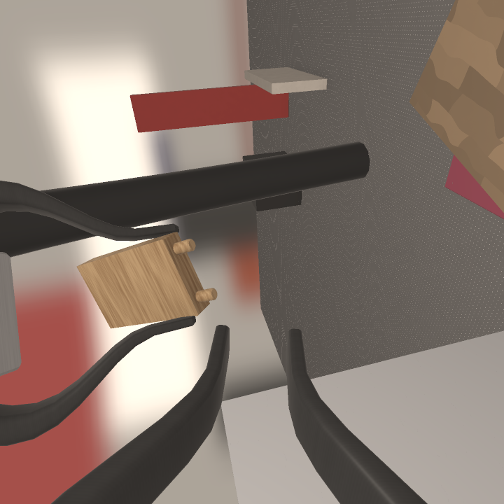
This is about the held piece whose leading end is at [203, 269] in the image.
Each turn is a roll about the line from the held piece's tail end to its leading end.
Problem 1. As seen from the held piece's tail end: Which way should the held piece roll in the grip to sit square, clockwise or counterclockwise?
Counterclockwise
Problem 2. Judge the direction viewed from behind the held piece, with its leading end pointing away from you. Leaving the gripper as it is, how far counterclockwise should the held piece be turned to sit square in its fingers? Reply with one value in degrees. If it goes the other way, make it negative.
19
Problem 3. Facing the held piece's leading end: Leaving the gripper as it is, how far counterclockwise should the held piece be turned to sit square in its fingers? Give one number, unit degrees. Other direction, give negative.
-19
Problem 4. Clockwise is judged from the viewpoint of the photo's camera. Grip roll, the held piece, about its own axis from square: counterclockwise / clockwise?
Counterclockwise
